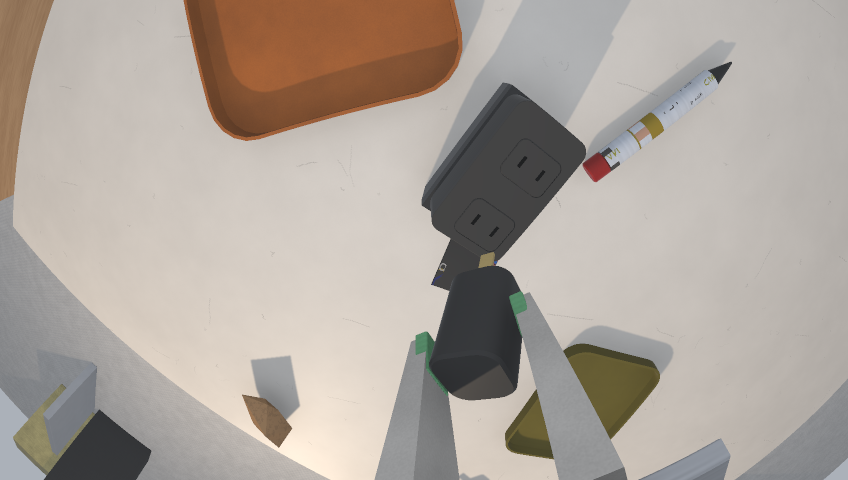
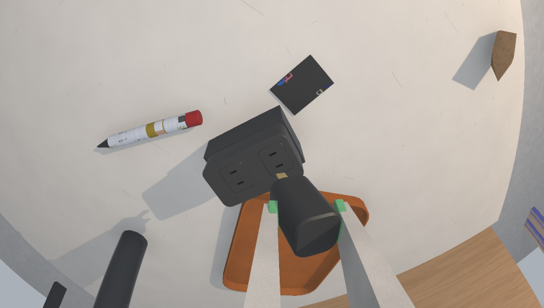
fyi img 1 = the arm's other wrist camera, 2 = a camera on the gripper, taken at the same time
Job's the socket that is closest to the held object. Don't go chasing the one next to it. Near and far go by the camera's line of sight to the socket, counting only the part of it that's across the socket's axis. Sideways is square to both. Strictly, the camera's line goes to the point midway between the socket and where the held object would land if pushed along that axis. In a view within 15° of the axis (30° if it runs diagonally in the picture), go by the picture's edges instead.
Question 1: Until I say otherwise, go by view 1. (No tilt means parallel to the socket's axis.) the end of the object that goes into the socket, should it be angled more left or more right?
left
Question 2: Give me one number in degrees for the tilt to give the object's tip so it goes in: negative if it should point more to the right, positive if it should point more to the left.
+17°
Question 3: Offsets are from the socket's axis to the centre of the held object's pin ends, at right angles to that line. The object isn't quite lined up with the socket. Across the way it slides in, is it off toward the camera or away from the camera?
away
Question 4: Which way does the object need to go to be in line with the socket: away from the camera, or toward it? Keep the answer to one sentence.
It needs to go toward the camera.
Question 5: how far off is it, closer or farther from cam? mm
farther, 2.1 mm
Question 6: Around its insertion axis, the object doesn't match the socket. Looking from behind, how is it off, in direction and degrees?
Clockwise by 27°
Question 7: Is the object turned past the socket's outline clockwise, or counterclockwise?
clockwise
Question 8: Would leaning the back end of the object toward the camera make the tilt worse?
No
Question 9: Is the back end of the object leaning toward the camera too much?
No
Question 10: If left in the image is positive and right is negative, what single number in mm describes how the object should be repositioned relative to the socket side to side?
-2.0 mm
